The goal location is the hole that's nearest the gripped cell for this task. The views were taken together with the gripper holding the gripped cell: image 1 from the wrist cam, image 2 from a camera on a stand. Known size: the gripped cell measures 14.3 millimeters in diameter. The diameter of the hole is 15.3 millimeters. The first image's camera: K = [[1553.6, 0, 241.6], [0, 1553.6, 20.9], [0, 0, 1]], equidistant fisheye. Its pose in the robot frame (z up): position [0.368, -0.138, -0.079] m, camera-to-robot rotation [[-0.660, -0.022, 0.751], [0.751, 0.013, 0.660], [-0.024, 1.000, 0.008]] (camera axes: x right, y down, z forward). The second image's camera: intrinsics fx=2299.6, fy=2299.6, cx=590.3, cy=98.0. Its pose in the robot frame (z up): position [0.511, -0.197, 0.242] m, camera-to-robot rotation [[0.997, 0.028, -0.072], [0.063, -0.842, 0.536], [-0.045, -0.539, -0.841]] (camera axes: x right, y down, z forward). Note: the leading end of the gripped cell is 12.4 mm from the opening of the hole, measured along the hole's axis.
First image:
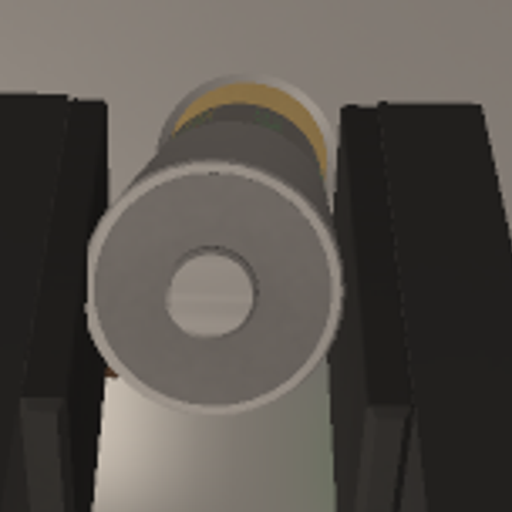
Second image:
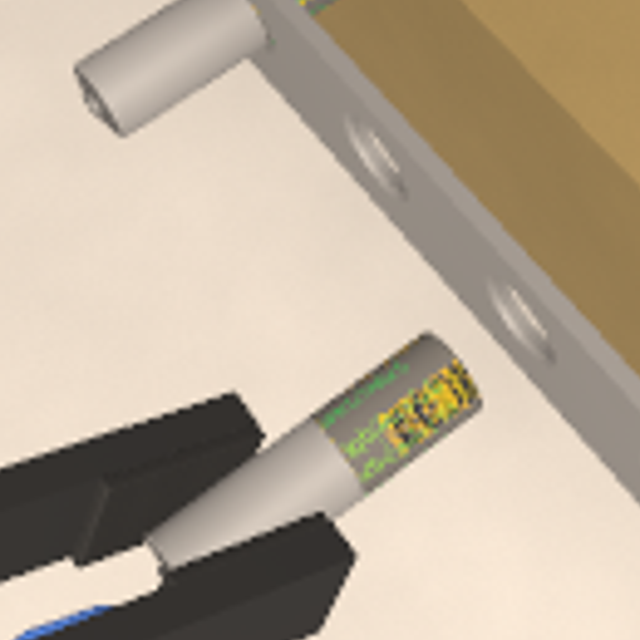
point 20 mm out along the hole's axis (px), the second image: (412, 398)
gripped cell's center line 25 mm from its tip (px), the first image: (229, 226)
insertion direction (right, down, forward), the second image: [0.78, -0.54, 0.31]
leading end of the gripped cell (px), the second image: (454, 369)

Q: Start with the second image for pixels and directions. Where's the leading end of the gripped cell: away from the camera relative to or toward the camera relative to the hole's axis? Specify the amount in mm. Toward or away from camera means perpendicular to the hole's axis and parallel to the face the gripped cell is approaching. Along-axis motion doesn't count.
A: 0.8 mm toward

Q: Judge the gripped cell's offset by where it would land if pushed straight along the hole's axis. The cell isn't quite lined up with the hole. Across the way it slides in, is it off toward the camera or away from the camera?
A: toward
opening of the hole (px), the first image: (246, 164)
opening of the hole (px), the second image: (520, 320)
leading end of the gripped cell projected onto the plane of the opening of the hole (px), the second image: (521, 320)
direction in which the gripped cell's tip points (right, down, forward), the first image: [0.03, -0.01, 1.00]

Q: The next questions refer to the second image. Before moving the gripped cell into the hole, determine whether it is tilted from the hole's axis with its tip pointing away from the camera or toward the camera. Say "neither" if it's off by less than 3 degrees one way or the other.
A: neither
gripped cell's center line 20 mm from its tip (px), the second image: (345, 450)
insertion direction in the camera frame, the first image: [0.02, -0.01, 1.00]
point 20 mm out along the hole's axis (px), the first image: (243, 188)
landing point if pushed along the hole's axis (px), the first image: (241, 170)
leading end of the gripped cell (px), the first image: (239, 185)
